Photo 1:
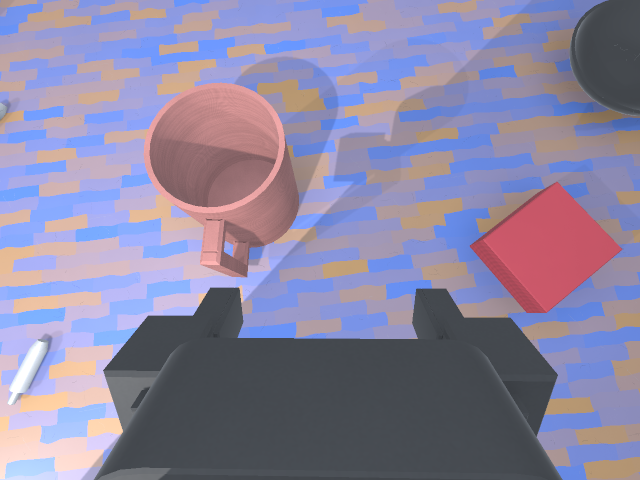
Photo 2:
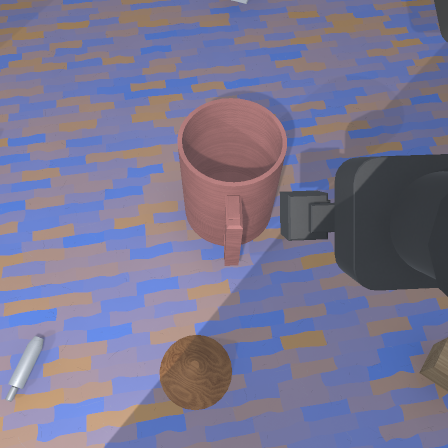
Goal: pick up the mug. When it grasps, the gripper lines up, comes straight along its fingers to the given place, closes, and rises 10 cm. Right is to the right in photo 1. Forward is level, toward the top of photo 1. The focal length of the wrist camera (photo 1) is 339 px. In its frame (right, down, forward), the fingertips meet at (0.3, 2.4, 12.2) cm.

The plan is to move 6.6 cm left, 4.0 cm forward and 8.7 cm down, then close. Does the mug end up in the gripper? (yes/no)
yes
